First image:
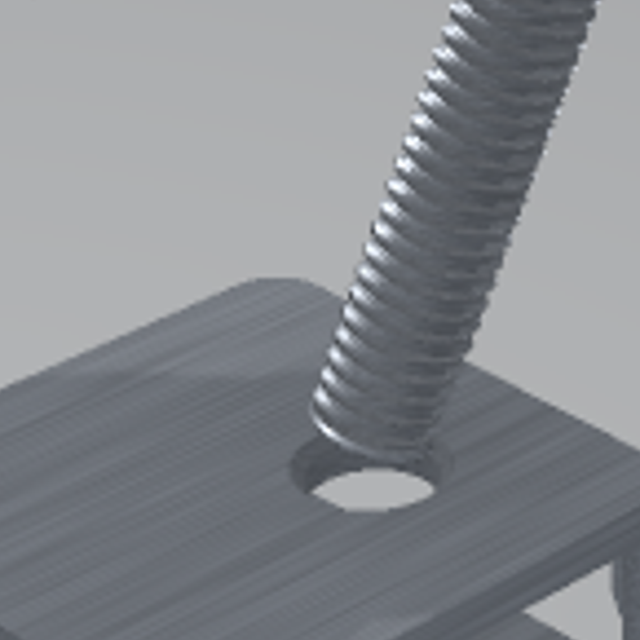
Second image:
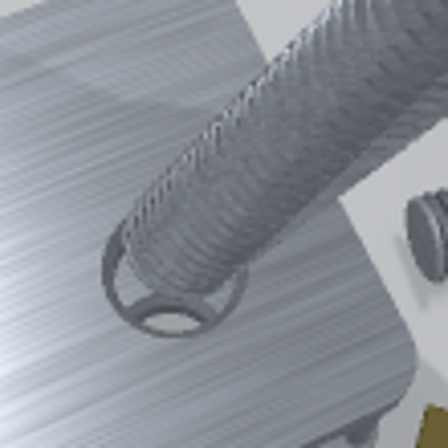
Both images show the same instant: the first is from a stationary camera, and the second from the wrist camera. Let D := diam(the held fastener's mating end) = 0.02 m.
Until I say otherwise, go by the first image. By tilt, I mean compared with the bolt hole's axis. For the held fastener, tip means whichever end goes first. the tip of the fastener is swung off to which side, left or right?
left
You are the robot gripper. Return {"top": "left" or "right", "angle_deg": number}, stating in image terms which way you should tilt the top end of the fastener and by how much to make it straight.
{"top": "left", "angle_deg": 20}
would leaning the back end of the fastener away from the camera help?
no
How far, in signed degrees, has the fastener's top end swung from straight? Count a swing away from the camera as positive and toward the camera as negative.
+3°
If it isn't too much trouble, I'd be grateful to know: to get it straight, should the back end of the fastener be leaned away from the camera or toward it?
Toward
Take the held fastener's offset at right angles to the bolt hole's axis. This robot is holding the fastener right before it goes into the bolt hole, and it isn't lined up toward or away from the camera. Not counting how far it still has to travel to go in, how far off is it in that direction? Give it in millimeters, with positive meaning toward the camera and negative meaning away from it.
-2.1 mm
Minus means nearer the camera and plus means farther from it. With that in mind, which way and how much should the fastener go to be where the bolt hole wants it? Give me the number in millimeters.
-2.1 mm
